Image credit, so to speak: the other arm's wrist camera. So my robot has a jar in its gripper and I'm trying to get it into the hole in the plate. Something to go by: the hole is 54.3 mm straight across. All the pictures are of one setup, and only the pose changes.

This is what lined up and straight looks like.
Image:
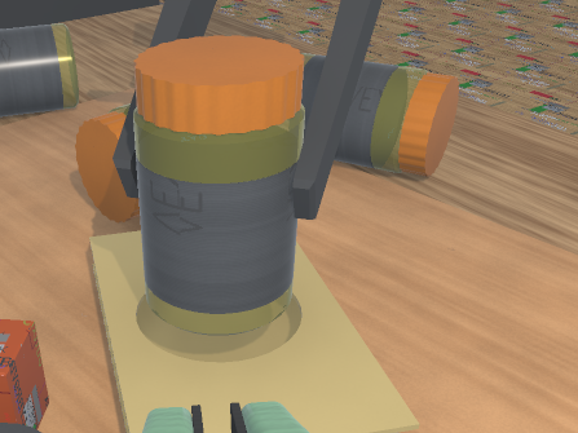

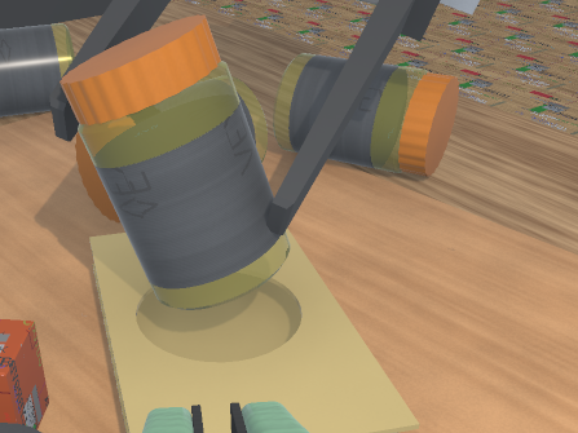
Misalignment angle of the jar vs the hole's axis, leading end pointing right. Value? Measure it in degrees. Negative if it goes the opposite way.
20

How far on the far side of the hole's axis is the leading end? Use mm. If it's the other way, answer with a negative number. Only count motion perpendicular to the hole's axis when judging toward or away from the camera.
8.1

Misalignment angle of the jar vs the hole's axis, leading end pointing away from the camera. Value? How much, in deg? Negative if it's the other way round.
-5

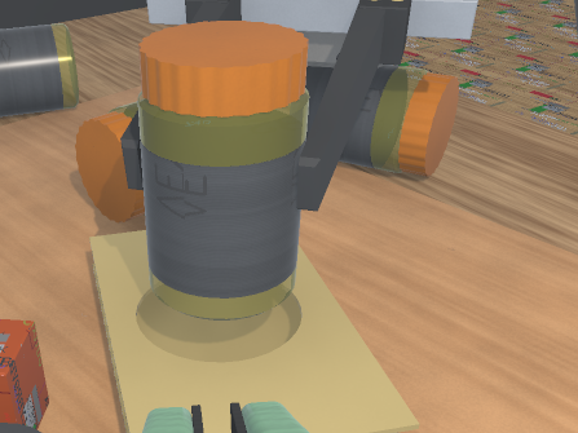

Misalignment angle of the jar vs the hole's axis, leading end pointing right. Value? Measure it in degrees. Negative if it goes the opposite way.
0

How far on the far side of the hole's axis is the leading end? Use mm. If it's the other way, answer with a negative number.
3.4

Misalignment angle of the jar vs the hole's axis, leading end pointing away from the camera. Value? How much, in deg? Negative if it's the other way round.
0

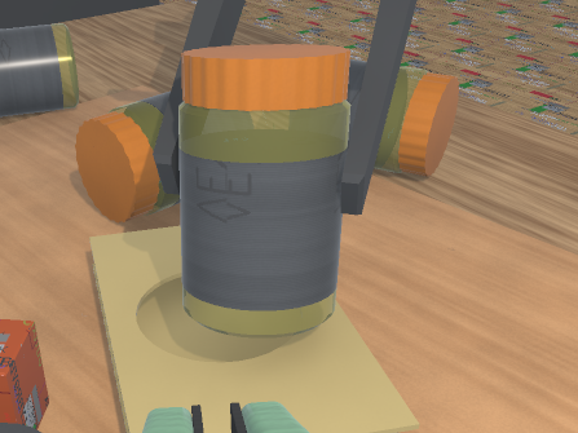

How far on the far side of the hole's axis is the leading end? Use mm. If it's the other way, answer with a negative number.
-8.7

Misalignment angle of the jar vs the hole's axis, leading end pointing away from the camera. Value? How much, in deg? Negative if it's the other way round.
-11

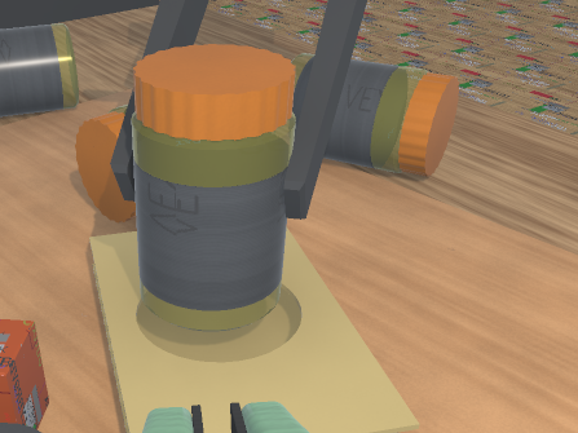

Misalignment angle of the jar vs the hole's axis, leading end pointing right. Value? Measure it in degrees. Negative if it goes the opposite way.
-1

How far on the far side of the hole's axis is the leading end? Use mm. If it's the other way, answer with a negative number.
8.6

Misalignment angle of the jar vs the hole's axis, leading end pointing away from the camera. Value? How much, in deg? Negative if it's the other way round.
0
